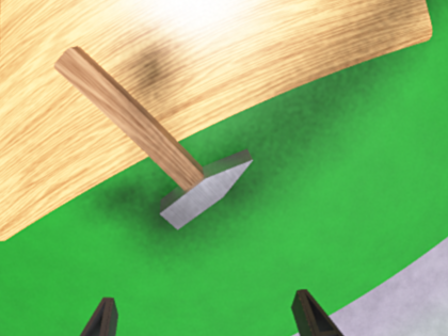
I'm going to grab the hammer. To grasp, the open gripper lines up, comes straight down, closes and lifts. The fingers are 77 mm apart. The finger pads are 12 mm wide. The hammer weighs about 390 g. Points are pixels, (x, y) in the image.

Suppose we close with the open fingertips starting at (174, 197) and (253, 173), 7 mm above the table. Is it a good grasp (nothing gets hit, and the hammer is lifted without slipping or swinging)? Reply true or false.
false
